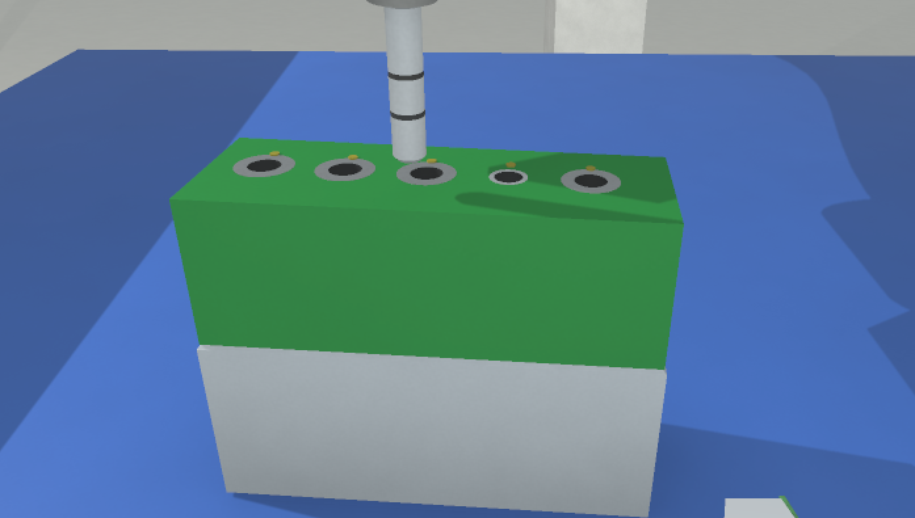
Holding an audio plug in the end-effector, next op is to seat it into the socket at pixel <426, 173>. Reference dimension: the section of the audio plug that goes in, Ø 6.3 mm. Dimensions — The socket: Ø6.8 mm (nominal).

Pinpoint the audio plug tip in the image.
[409, 158]

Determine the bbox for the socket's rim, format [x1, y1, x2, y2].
[409, 166, 443, 179]

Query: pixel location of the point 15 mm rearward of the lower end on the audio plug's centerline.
[406, 83]

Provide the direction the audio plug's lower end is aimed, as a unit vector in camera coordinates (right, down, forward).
[-0.04, 0.86, 0.50]

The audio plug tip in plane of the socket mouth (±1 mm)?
no

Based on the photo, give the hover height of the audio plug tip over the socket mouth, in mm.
6.6

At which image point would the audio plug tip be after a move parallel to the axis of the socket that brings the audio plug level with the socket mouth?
[411, 189]

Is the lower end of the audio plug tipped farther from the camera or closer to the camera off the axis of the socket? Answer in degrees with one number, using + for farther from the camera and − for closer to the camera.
+3

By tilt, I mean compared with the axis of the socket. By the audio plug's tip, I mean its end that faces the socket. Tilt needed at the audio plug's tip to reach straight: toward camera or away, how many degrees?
Toward, 3°

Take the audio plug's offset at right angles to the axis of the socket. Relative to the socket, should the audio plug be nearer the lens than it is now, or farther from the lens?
Farther

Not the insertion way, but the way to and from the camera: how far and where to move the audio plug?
8.2 mm farther from the camera

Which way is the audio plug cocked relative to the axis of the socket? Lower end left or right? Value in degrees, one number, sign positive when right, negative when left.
0

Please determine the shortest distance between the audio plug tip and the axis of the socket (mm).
8.7
